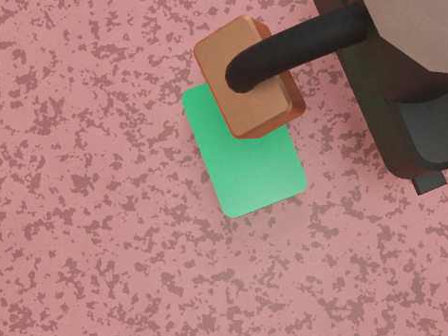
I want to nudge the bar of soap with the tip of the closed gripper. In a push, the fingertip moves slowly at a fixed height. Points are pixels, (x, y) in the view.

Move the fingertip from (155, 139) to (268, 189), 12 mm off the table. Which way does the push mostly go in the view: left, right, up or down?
right

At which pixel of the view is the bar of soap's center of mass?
(244, 143)

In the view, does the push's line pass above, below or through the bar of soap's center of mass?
Below it

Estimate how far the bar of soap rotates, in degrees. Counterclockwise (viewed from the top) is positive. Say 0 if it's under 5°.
32
